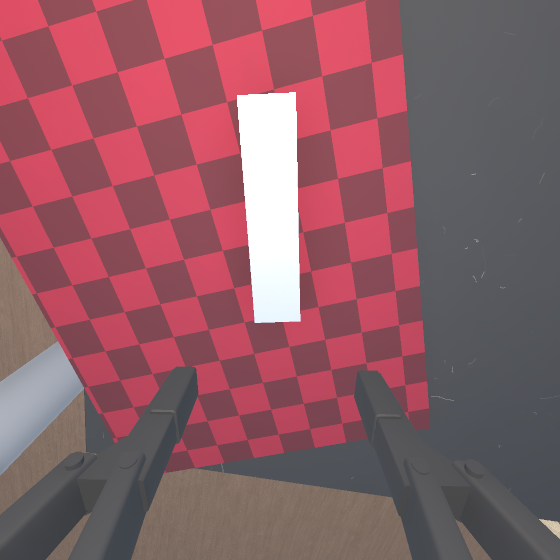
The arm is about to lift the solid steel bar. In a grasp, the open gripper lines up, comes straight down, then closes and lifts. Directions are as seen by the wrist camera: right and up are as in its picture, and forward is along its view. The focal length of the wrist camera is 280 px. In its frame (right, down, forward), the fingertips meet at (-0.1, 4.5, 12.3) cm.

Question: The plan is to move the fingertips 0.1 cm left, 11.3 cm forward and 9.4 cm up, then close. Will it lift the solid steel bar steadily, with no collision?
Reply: Yes.

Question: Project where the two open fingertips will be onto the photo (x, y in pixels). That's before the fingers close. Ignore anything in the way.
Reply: (236, 220) and (318, 222)

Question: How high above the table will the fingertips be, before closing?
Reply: 0.7 cm

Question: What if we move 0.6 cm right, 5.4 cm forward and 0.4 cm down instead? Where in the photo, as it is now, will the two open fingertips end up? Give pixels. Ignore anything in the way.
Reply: (231, 355) and (341, 357)
